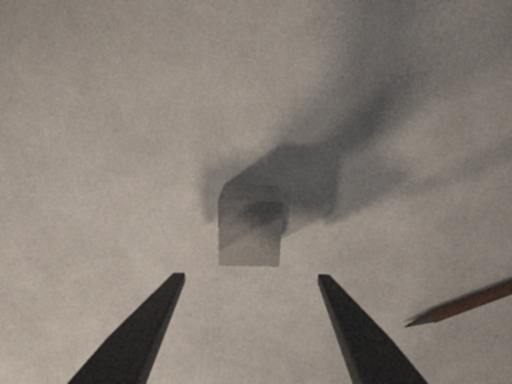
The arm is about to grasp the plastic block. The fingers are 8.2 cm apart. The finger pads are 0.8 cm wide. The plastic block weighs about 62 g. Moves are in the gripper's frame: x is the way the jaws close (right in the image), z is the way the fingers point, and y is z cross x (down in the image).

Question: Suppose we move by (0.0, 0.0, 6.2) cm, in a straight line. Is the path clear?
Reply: No.

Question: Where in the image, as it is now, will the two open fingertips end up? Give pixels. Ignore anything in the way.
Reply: (203, 233) and (301, 234)

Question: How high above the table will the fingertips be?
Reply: -1.0 cm
